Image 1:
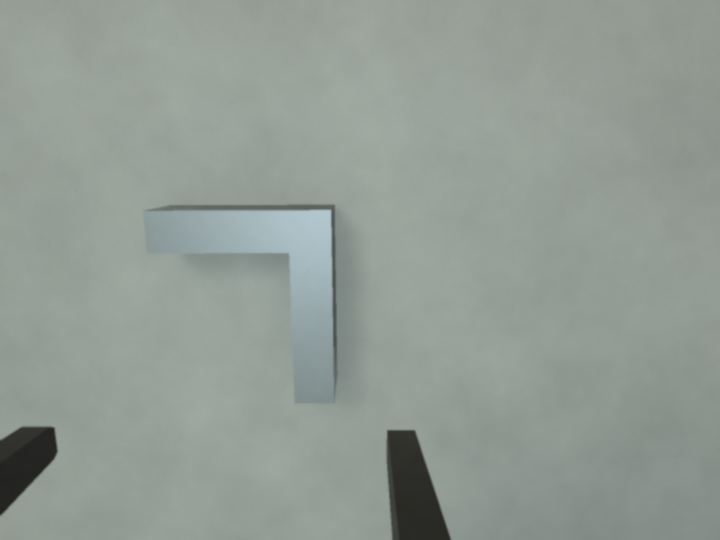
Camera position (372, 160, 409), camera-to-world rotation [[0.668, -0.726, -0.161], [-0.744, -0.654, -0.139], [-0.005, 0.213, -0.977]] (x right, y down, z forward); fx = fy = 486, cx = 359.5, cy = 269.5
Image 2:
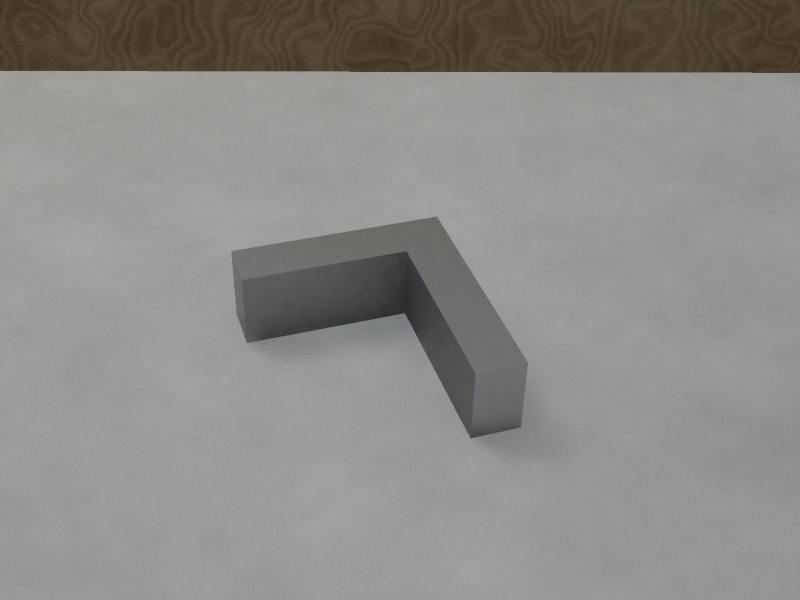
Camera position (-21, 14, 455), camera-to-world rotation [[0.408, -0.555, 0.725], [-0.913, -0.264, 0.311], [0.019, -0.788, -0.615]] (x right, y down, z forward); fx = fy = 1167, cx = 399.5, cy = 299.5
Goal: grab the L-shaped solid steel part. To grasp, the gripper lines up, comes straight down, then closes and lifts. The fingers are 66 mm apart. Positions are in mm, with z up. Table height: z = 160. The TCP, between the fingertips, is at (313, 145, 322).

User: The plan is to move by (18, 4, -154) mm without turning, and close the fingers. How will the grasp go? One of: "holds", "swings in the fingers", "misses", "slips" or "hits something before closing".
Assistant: hits something before closing

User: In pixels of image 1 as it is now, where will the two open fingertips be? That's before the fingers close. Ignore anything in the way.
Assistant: (258, 241) and (389, 242)

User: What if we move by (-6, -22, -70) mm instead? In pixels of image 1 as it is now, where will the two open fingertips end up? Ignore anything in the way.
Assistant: (223, 377) and (413, 379)

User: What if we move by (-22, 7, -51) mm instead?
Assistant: (99, 380) and (313, 382)

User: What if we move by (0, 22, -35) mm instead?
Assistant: (68, 316) and (319, 319)

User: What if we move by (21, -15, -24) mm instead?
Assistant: (216, 366) and (484, 369)

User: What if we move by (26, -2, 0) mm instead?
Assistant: (143, 357) and (487, 360)

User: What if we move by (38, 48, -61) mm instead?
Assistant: (118, 141) and (342, 143)

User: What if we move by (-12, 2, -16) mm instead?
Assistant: (62, 432) and (342, 435)
